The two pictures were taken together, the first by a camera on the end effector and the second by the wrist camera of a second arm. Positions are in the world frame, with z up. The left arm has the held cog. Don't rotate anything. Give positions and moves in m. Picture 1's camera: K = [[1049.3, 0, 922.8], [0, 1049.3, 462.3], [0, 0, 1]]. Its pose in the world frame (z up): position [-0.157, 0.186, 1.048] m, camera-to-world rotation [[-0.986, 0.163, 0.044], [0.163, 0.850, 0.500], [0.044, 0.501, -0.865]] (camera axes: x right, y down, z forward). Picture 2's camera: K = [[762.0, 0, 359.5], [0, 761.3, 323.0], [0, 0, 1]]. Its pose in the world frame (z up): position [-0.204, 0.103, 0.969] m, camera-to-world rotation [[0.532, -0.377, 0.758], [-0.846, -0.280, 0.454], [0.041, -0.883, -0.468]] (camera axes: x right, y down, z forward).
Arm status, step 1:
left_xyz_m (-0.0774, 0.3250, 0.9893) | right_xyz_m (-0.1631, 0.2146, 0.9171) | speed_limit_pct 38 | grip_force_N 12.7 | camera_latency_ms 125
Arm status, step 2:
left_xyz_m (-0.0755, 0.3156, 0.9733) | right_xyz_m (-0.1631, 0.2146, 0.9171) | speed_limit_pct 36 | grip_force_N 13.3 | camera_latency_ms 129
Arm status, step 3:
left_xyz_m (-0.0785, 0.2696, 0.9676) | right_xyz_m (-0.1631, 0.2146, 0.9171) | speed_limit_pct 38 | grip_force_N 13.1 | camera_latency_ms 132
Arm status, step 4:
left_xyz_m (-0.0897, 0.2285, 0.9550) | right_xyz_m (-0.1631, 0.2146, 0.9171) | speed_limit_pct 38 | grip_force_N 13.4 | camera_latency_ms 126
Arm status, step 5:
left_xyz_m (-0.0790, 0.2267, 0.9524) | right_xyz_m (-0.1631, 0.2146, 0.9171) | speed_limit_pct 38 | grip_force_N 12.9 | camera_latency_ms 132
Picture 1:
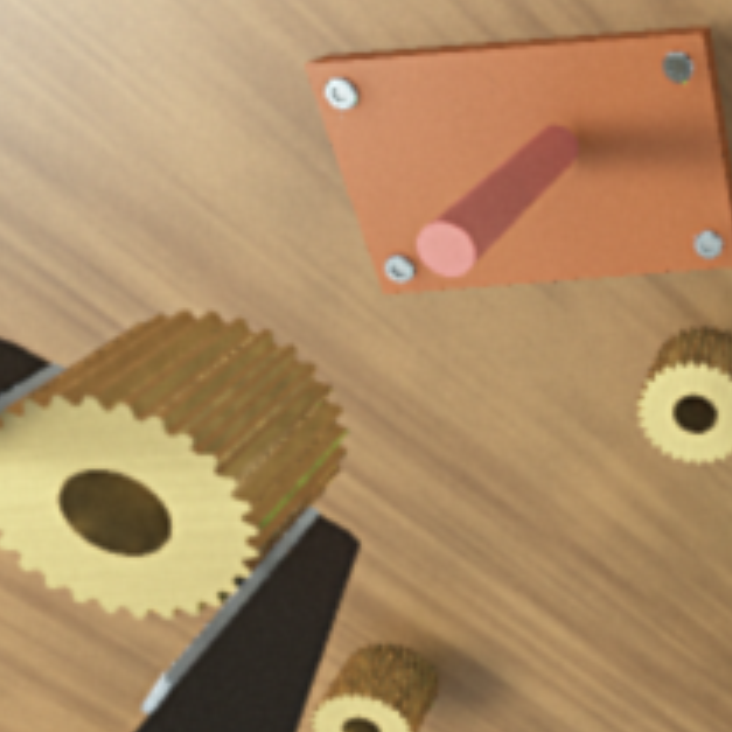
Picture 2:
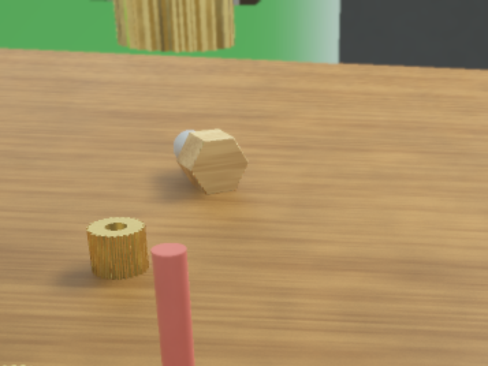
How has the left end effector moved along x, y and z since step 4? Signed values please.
(0.0107, -0.0018, -0.0026)
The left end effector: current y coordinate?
0.2267
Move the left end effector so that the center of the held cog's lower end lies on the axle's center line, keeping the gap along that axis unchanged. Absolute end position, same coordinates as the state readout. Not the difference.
(-0.0882, 0.2246, 0.9524)
